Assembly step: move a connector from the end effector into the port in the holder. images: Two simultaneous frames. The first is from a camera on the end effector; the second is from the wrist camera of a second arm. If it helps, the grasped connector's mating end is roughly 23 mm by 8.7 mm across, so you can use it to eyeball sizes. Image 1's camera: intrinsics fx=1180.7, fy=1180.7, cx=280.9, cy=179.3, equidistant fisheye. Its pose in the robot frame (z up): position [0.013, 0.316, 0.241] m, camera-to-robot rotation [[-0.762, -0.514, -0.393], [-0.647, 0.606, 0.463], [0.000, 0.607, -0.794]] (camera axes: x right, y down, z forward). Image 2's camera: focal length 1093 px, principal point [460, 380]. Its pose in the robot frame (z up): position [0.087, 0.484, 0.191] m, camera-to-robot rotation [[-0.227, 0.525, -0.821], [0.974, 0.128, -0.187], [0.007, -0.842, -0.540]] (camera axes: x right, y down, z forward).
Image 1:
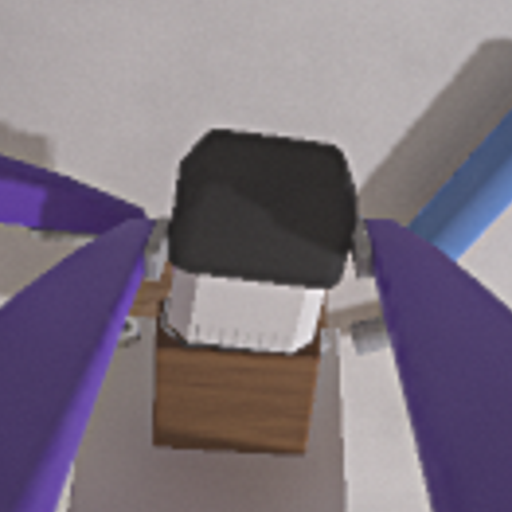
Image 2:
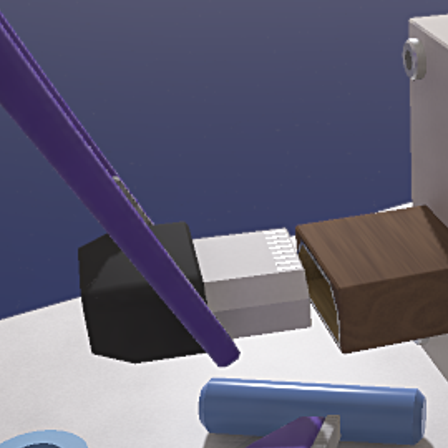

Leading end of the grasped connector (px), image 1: [240, 328]
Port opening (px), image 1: [238, 326]
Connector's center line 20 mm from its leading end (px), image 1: [259, 233]
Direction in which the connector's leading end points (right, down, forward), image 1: [-0.16, 0.78, 0.60]
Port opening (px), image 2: [317, 288]
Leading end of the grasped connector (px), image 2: [297, 271]
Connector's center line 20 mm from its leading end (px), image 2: [174, 287]
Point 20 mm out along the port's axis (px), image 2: [199, 309]
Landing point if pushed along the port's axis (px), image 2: [315, 268]
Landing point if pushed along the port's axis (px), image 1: [238, 342]
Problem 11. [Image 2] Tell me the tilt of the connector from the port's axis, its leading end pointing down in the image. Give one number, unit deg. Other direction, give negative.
2
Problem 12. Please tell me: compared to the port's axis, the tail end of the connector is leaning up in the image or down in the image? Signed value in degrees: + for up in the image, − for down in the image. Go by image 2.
2
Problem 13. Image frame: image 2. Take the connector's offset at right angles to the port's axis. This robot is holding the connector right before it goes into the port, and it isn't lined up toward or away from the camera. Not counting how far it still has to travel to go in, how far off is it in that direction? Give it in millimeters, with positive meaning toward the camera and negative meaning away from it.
+2 mm
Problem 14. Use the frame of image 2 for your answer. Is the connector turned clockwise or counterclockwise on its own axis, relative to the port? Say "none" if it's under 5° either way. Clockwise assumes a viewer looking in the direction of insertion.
none
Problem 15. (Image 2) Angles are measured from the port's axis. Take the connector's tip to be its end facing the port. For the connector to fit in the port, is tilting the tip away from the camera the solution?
Yes
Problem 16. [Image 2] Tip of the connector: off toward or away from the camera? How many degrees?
Toward, 4°
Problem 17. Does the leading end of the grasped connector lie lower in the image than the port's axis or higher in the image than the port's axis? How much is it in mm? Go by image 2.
3 mm higher
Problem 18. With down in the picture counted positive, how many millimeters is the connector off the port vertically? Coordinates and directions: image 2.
-3 mm
